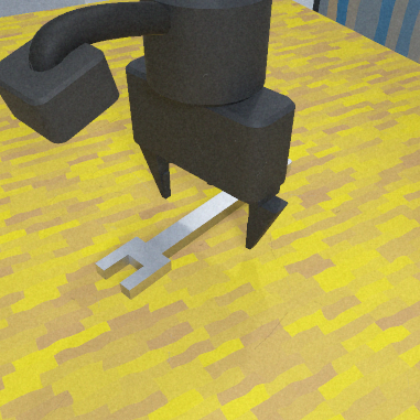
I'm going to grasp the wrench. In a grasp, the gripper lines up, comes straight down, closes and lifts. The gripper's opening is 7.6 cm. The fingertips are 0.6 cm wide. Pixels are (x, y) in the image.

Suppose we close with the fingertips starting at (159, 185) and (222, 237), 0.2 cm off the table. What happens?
It's held firmly, and lifts cleanly.
